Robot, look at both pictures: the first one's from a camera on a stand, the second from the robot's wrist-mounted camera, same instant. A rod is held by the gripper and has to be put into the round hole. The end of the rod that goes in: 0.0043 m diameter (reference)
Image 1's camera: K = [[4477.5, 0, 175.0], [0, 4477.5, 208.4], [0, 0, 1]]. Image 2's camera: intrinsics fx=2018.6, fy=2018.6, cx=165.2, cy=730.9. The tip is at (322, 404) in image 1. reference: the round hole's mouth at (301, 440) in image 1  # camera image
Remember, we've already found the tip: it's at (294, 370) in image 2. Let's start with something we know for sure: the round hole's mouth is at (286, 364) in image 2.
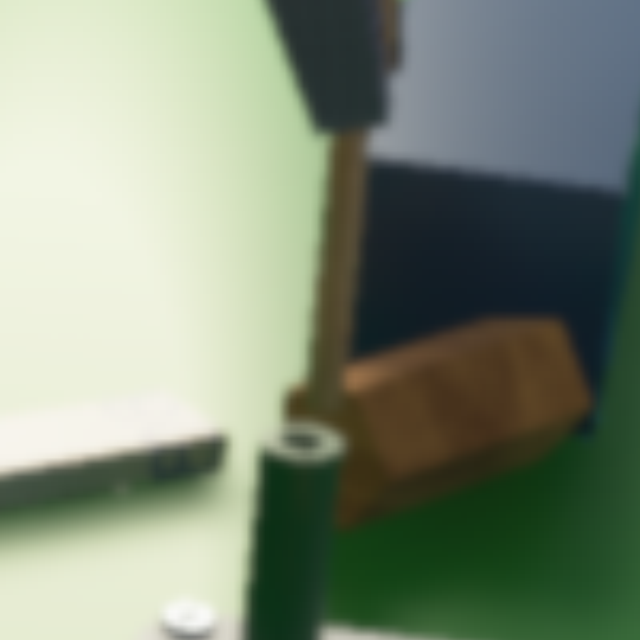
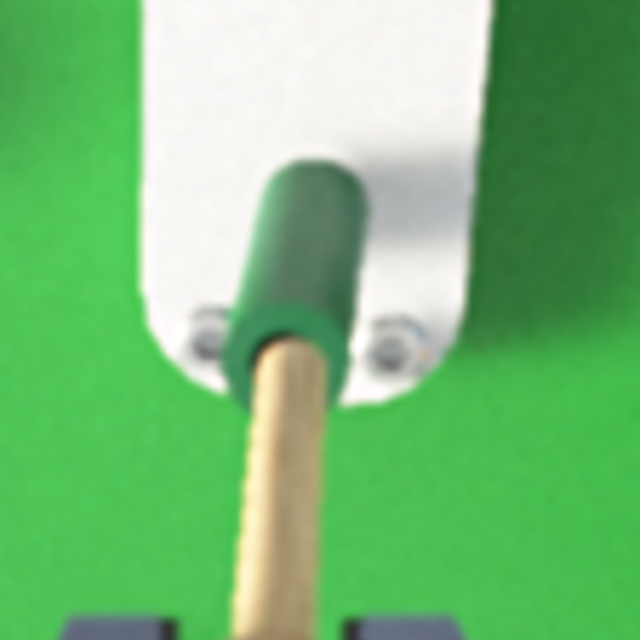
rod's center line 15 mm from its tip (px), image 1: (335, 277)
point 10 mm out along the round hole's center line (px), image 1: (309, 355)
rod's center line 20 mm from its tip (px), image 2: (283, 522)
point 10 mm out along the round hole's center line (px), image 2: (274, 432)
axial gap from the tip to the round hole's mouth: 5 mm
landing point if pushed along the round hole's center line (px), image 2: (299, 339)
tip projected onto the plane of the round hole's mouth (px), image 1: (318, 446)
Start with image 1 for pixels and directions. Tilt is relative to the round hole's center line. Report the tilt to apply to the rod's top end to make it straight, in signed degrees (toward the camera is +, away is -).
-2°
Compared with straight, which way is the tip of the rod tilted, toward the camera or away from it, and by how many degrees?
Away from the camera, 2°
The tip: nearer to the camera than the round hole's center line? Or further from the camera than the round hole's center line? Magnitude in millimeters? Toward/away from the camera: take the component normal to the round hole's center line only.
1 mm nearer
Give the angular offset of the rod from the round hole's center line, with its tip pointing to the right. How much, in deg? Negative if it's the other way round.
0
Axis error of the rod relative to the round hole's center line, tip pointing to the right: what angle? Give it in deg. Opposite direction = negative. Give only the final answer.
0
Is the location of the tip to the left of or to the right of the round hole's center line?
right
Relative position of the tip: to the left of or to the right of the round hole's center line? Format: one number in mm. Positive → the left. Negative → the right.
-2
